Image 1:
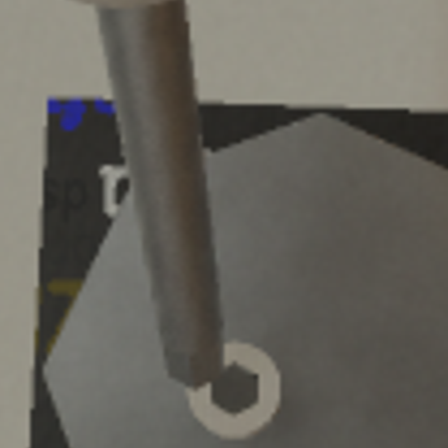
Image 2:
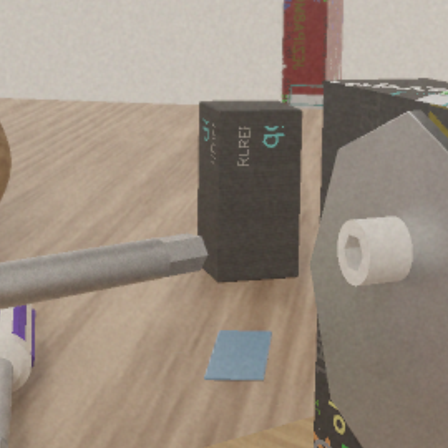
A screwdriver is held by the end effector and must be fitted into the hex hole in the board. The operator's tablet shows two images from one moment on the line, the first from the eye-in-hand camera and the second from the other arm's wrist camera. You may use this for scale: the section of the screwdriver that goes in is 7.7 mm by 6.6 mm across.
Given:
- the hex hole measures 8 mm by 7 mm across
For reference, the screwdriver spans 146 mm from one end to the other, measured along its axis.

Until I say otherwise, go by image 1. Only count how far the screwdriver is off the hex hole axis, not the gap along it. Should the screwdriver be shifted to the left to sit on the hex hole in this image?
No
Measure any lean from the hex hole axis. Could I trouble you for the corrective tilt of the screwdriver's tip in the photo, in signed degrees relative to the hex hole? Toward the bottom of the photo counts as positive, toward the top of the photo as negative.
-21°
